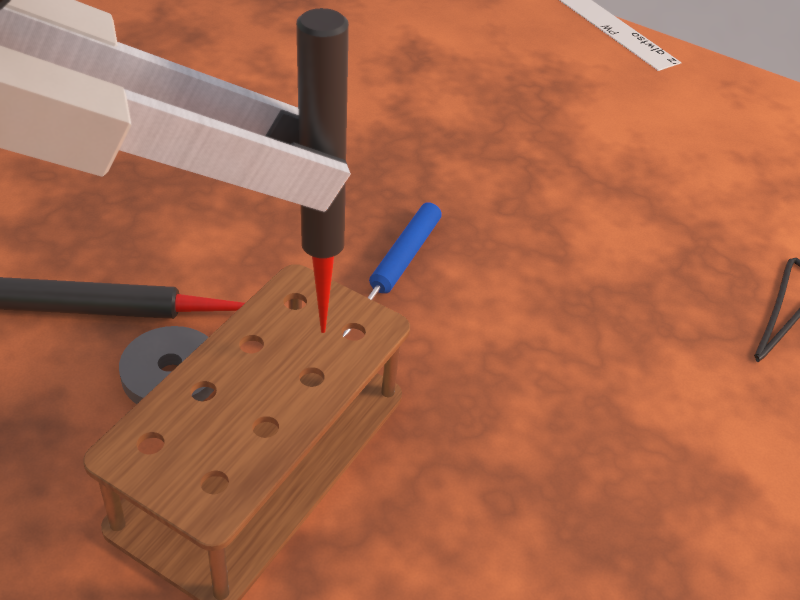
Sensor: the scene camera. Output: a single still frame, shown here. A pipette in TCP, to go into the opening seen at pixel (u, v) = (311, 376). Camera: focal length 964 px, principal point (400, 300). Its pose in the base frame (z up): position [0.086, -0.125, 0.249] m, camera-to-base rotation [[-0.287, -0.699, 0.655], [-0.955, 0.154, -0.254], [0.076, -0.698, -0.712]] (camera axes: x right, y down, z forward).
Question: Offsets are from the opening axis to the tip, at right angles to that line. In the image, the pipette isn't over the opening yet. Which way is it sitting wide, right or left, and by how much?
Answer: Right, 3 mm

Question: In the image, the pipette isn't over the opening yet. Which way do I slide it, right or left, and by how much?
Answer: Left, 3 mm

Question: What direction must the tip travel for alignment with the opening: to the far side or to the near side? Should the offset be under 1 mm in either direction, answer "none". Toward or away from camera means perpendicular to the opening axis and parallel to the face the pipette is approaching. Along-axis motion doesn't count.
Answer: Near side

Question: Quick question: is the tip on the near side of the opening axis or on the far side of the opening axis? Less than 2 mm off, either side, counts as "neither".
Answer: Far side

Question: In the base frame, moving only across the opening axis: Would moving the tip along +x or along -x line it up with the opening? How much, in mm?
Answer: 7 mm -x

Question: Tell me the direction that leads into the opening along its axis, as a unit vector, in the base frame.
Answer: [0.00, 0.00, -1.00]

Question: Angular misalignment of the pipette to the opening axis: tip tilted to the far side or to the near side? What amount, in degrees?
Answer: 0.0 degrees

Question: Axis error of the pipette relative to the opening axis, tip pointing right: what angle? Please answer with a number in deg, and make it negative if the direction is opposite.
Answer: 1.2

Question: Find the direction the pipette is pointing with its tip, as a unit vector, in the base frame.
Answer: [-0.01, -0.02, -1.00]

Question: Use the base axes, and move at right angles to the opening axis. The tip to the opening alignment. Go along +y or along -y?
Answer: +y
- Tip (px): (323, 331)
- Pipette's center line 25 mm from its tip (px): (323, 276)
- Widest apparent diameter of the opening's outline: 25 px
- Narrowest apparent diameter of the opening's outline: 19 px
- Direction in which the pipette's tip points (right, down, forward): [-0.06, 0.70, 0.71]
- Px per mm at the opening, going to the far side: 2.4
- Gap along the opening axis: 13 mm
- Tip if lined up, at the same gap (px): (312, 350)
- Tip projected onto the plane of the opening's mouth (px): (322, 358)
